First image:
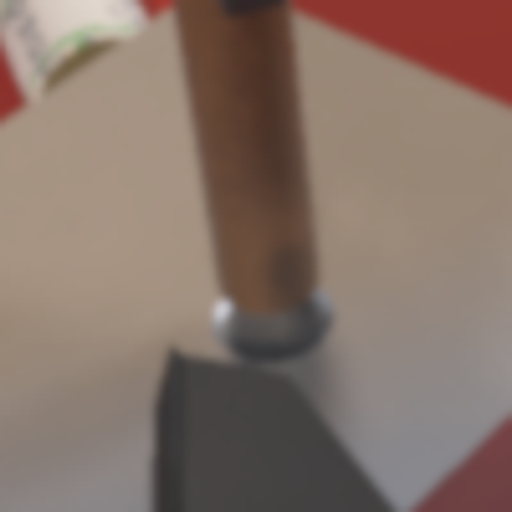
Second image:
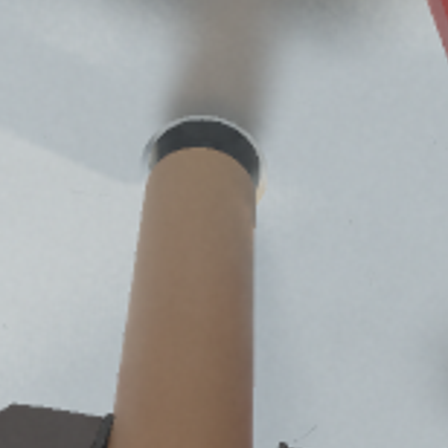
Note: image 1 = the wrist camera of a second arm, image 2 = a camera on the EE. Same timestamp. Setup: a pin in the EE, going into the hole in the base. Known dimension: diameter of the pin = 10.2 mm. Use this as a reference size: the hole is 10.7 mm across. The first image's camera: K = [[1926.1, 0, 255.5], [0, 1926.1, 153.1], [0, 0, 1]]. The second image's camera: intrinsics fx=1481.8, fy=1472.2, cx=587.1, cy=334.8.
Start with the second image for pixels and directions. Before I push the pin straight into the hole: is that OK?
Yes. It's lined up and straight, so guide it straight in.
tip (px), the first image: [269, 277]
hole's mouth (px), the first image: [273, 319]
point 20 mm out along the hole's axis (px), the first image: [248, 164]
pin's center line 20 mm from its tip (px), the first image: [247, 120]
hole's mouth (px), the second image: [204, 172]
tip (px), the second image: [200, 195]
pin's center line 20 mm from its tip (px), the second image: [192, 305]
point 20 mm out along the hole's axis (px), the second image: [189, 276]
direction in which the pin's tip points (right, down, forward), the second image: [-0.18, -0.54, 0.82]
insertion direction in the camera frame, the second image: [-0.15, -0.55, 0.82]
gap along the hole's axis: 6 mm
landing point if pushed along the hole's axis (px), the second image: [204, 169]
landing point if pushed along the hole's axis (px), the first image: [275, 318]
